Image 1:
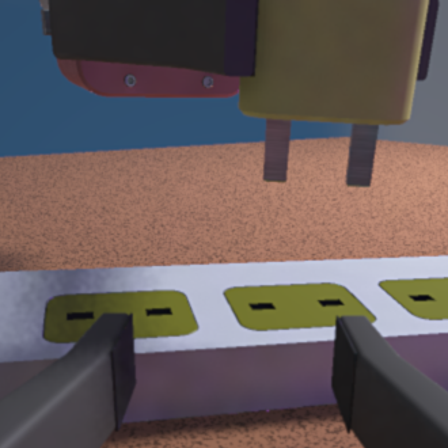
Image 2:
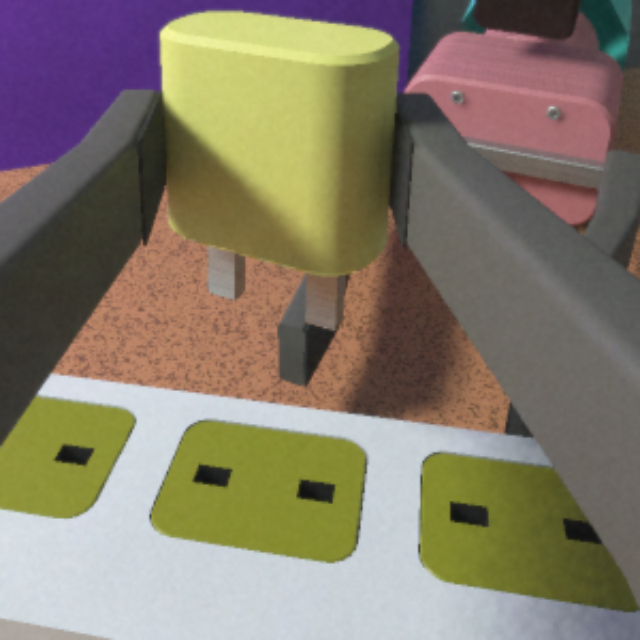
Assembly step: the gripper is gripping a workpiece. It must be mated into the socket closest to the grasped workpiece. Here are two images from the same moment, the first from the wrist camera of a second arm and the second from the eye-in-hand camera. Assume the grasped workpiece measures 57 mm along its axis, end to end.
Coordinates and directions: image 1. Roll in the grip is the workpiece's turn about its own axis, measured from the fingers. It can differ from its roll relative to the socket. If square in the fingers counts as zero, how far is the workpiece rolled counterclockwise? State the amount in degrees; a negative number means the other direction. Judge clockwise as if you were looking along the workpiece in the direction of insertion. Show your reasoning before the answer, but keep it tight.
Across its leading end, its midline runs from (262, 180) to (369, 186)
Square in the fingers, that would run from (268, 185) to (360, 180)
So it's rolled about 27° clockwise
So: -27
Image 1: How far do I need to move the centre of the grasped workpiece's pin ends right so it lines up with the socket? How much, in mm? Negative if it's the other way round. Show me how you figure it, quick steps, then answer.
Leading end at (315, 183), socket at (297, 304)
Gap along the axis ≈ 38.1 mm
Pushed straight in, it lands at (302, 314)
Its miss has a component of 6.8 px right
Scale that way ≈ 3.35 px/mm
Offset = 6.8 / 3.35 = 2.0 mm
So: -2.0
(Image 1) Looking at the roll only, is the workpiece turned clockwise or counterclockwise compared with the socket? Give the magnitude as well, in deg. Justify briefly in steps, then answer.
Across its leading end, its midline runs from (262, 180) to (369, 186)
Matched to the socket, that would run from (264, 183) to (365, 183)
So it's rolled about 17° clockwise
So: 17° clockwise
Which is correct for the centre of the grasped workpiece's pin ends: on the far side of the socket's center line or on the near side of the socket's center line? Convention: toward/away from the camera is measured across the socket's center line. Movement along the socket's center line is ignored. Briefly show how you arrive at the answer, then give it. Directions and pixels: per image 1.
Image 1: leading end at (315, 183), socket at (297, 304)
Image 2: leading end at (274, 308), socket at (263, 483)
Let g be the gap along the axis, d the offset away from image 1's camera, and s the offset to the right in image 1
s ≈ 2.0 mm
In image 1 it looks 32.5 mm out along the axis: 0.92 g + 0.39 d = 32.5
In image 2 it looks 32.0 mm out along the axis: 0.71 g - 0.6 d + 0.37 s = 32.0
Solving: g = 38.2 mm, d = -6.9 mm
So: near side
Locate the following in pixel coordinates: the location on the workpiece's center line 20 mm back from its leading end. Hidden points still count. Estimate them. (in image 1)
(323, 103)
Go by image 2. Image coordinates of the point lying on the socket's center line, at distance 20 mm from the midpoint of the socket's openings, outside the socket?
(264, 405)
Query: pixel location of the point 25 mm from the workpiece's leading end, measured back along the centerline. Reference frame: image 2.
(275, 194)
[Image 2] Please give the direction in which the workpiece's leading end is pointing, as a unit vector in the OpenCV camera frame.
[-0.01, 0.94, 0.35]
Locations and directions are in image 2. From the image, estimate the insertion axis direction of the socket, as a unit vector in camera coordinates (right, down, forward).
[-0.01, 0.94, 0.35]
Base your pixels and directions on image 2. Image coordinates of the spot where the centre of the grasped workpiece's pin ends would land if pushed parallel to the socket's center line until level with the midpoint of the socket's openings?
(272, 459)
